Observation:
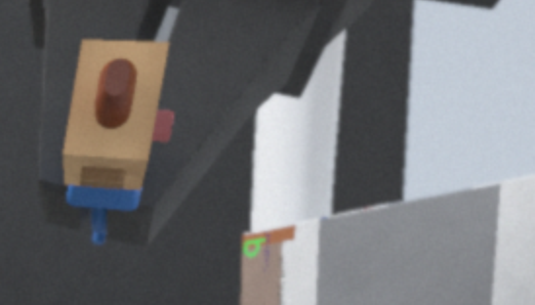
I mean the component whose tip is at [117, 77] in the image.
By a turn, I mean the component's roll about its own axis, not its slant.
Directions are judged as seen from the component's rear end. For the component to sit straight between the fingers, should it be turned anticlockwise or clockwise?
anticlockwise
